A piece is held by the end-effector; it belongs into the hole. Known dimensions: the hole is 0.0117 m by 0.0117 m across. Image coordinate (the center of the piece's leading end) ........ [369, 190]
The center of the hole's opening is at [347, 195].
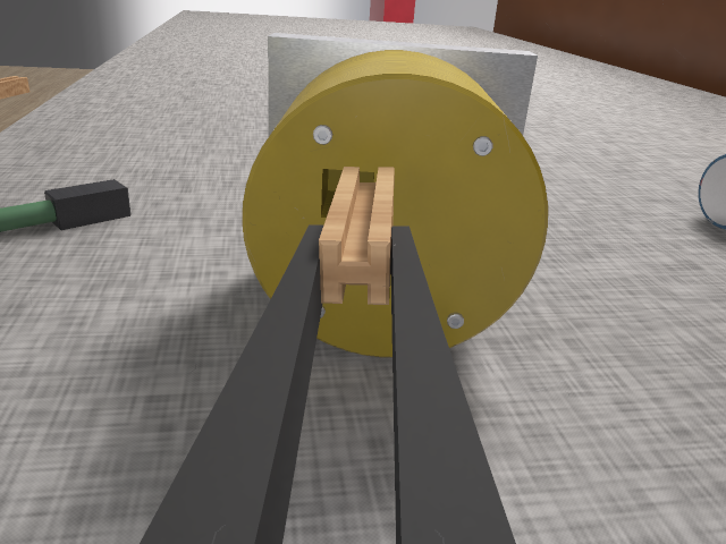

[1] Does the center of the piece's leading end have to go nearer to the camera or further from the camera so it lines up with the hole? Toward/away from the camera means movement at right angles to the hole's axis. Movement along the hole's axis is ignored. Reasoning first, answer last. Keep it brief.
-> Tip at [369, 190], hole at [347, 195]
Gap along the axis ≈ 11.2 mm
Pushed straight in, it lands at [370, 174]
Its miss has a component of 23.5 px nearer to the camera
Scale that way ≈ 4.24 px/mm
Offset = 23.5 / 4.24 = 5.5 mm
=> further
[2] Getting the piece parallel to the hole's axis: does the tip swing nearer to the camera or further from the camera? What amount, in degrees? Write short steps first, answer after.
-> If it were straight, the piece would be seen about 19° from end-on
It's seen about 18° from end-on
Its rear end leans 19 - 18 = 1° nearer to the camera, so its tip points further from the camera
=> nearer, 1 deg
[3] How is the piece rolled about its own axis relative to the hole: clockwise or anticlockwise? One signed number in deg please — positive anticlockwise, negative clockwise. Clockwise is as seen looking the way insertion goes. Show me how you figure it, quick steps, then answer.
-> Across its tip, its midline runs from [347, 190] to [391, 190]
Matched to the hole, that would run from [347, 188] to [391, 192]
So it's rolled about 4° anticlockwise
=> 4
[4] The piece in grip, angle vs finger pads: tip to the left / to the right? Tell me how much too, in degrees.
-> right, 2 deg
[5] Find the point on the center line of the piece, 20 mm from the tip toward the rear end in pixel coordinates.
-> [363, 224]
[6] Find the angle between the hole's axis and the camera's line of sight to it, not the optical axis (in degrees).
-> 19 deg
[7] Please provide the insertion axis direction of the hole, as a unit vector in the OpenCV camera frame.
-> [0.03, -0.45, 0.89]
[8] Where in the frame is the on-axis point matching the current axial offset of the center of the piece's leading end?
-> [344, 212]
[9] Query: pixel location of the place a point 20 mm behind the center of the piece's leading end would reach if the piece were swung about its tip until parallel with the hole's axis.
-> [366, 227]
